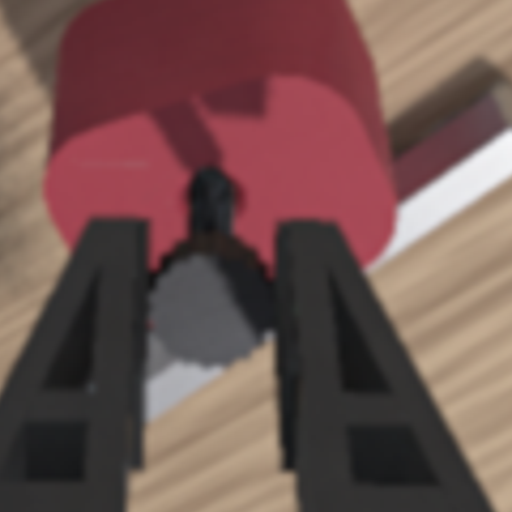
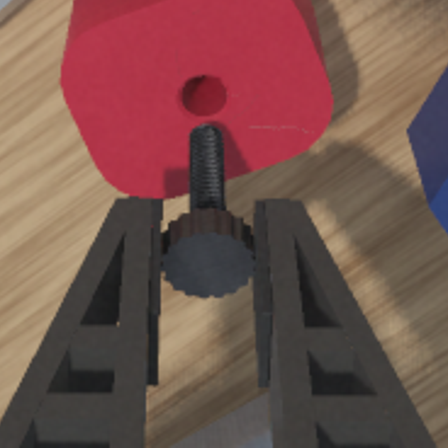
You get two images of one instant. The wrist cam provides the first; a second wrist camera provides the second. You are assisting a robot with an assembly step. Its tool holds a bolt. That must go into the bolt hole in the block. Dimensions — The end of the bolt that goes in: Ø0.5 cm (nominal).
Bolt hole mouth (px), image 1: [212, 199]
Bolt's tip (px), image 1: [210, 185]
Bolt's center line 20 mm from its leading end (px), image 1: [211, 299]
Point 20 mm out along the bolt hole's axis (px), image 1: [213, 349]
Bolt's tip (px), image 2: [206, 136]
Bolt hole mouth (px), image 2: [204, 98]
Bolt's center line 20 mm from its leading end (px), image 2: [208, 253]
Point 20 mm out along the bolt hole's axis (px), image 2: [206, 182]
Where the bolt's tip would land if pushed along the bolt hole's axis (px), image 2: [205, 125]
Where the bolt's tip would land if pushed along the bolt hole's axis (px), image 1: [210, 167]

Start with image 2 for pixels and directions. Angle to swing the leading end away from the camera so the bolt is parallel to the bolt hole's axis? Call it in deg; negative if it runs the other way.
12

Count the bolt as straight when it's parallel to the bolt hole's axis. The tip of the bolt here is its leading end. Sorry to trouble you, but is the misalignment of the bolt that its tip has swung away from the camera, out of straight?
No

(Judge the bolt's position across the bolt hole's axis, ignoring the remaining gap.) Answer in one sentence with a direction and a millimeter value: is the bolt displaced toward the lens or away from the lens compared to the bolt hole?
It is displaced 4 mm away from the lens.

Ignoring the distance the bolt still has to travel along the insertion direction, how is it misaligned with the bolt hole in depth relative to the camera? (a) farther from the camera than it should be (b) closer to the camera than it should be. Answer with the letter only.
a
